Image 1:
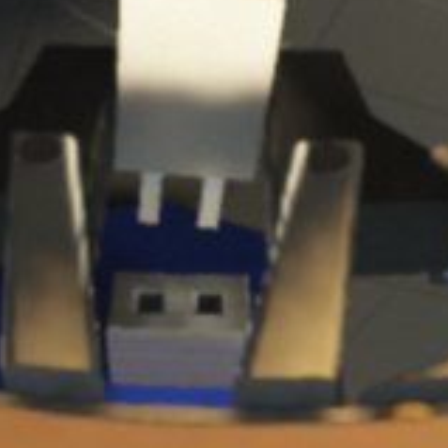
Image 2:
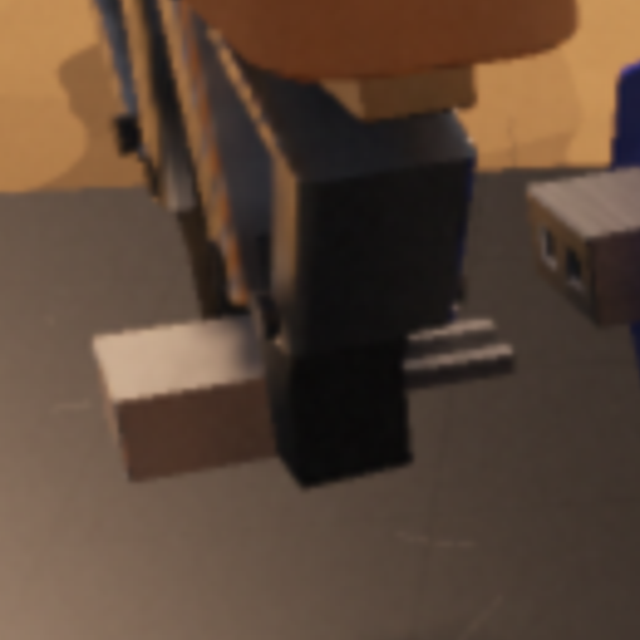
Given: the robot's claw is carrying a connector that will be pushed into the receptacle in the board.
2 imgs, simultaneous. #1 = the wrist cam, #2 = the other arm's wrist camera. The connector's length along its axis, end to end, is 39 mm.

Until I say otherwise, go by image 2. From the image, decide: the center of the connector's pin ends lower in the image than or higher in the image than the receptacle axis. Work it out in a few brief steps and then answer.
Leading end at (501, 345), receptacle at (560, 256)
Gap along the axis ≈ 7.7 mm
Pushed straight in, it lands at (569, 331)
Its miss has a component of 74.9 px down in the image
Scale that way ≈ 9.15 px/mm
Offset = 74.9 / 9.15 = 8.2 mm
Answer: lower

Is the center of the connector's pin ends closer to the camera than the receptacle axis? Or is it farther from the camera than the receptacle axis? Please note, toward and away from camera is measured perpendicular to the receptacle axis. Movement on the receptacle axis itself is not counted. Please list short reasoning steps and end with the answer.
Image 2: leading end at (501, 345), receptacle at (560, 256)
Image 1: leading end at (178, 218), receptacle at (179, 302)
Let g be the gap along the axis, d the offset away from image 2's camera, and s the offset downward in image 2
s ≈ 8.2 mm
In image 2 it looks 8.2 mm out along the axis: 0.95 g + 0.3 d - 0.01 s = 8.2
In image 1 it looks -0.2 mm across the axis (right is positive): 0.94 d - 0.35 s = -0.2
Solving: g = 7.8 mm, d = 2.8 mm
Answer: farther

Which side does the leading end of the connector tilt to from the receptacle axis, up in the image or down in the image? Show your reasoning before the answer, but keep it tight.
Leading end at (501, 345)
30 mm back along its center line: (208, 393)
If it were straight, that would be at (214, 405)
The difference has a component of 13.1 px up in the image
At about 9.83 px/mm, that's 13.1 / 9.83 = 1.3 mm
Its back end leans asin(1.3 / 30) = 2° that way, so its leading end points down in the image
Answer: down

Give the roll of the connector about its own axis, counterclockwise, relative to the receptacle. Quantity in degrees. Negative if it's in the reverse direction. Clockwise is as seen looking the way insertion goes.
-1

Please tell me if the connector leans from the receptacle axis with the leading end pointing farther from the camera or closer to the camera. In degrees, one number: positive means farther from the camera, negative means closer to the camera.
-4

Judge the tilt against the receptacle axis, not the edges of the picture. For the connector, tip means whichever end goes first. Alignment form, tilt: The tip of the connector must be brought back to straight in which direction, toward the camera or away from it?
The tip must be brought back 4° away from the camera.
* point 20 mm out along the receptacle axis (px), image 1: (179, 200)
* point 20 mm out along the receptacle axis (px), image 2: (375, 292)
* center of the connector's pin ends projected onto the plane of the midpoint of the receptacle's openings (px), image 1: (178, 254)
